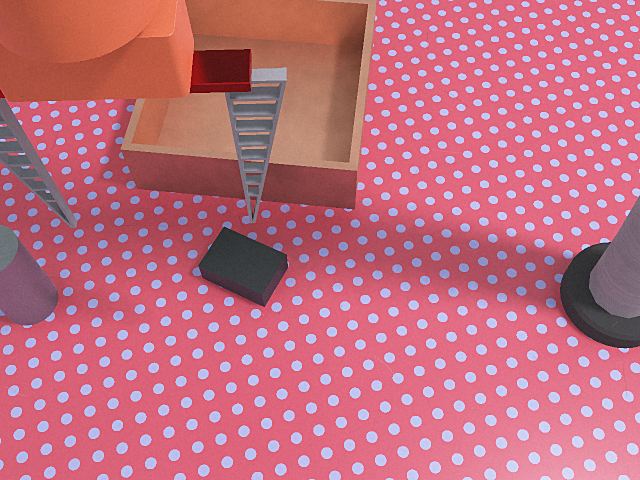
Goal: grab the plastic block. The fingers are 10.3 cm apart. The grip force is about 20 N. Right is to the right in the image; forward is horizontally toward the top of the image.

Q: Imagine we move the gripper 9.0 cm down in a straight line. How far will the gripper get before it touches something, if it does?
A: All the way
